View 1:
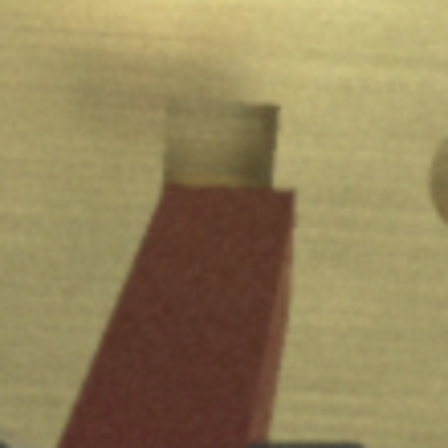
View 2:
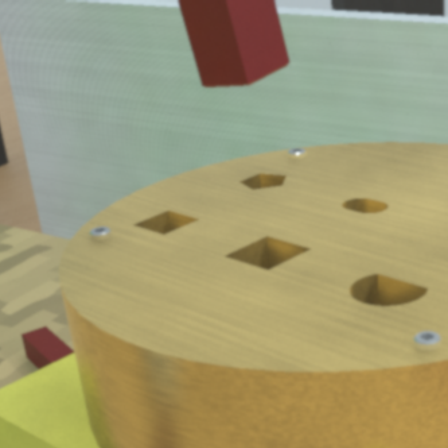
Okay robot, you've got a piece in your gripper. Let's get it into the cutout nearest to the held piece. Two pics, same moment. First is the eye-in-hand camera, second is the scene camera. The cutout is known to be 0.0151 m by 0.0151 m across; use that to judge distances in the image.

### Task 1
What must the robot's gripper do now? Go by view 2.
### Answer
Swing the piece's tail end 9° right, pivoting on its tip. Roll it 3° clockwise, as seen from its tail end. Shift the piece 1 mm right. Then push it straight in.

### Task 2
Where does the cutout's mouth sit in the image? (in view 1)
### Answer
(219, 159)

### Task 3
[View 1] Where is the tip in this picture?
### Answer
(229, 247)

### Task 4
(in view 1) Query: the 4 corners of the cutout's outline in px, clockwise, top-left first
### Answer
(167, 97), (280, 105), (269, 218), (160, 211)

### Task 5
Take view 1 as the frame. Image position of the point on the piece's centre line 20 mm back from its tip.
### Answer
(209, 318)

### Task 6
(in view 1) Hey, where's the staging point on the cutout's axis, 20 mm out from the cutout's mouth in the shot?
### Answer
(225, 194)

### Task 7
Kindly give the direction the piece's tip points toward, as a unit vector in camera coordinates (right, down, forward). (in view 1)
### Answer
[0.14, -0.56, 0.82]

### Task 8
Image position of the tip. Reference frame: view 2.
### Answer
(246, 76)

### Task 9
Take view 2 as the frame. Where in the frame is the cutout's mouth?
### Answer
(267, 252)

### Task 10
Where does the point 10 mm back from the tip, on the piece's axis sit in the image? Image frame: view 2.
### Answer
(234, 31)

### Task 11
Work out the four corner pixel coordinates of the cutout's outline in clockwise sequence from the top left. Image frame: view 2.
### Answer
(223, 256), (267, 236), (311, 248), (268, 270)

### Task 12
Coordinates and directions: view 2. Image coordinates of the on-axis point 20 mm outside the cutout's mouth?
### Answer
(259, 172)

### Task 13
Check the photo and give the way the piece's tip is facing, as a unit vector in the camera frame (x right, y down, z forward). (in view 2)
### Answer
[0.23, 0.84, 0.49]

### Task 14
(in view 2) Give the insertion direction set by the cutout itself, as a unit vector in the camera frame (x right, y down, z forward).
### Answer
[0.07, 0.85, 0.51]

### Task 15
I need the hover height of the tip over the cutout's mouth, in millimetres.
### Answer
42

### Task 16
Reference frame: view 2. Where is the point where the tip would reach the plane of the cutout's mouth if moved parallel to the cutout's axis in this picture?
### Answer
(264, 253)

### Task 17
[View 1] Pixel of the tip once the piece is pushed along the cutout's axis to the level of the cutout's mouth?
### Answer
(215, 164)

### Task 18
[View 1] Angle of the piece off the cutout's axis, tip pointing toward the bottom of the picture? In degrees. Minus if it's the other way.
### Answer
-5

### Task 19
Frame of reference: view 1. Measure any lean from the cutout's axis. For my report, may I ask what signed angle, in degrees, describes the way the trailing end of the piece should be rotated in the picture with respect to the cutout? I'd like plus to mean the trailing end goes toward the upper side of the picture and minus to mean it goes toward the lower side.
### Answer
+5°
